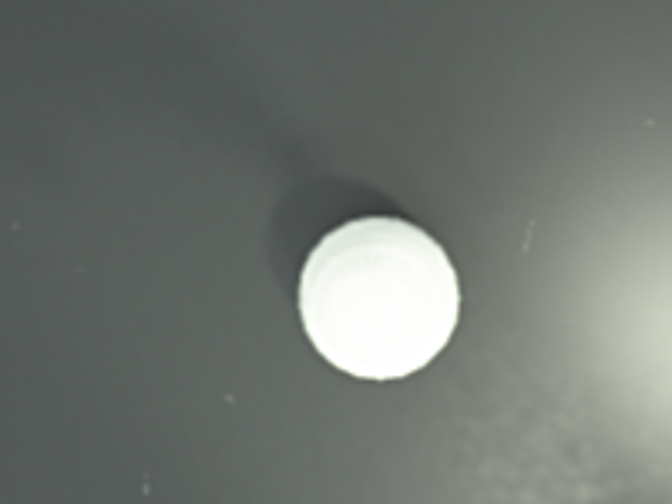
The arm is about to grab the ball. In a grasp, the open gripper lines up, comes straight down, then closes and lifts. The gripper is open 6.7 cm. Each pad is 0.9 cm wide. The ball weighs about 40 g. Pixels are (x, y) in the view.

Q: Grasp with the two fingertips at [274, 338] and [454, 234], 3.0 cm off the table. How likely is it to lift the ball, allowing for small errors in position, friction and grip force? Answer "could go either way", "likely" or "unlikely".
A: likely
